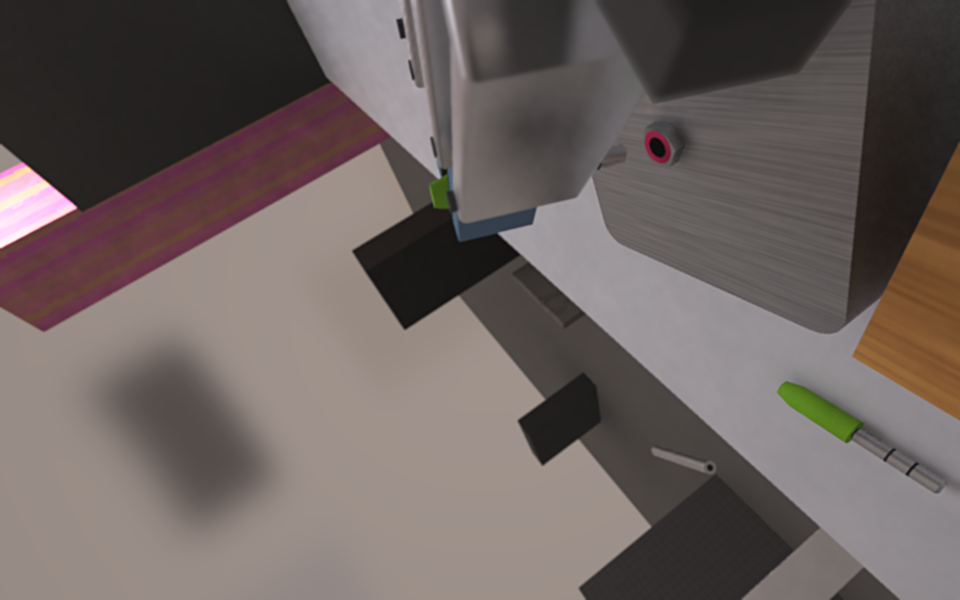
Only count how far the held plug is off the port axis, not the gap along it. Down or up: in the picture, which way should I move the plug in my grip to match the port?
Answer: down
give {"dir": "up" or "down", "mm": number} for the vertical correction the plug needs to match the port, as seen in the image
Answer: {"dir": "down", "mm": 3.9}
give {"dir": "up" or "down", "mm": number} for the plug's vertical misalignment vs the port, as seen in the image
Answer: {"dir": "up", "mm": 3.9}
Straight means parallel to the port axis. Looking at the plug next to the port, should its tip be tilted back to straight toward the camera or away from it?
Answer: Its tip should be tilted back away from the camera.
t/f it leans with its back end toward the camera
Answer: false
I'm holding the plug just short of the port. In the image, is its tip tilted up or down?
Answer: Down
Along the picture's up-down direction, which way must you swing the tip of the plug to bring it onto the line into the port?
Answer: Upward
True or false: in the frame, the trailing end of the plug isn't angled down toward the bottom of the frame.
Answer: True
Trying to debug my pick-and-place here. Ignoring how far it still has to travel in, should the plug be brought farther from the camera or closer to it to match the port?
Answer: Closer
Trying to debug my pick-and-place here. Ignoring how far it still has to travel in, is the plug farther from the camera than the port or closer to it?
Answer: Farther
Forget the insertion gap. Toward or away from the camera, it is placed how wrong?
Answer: Too far away from the camera
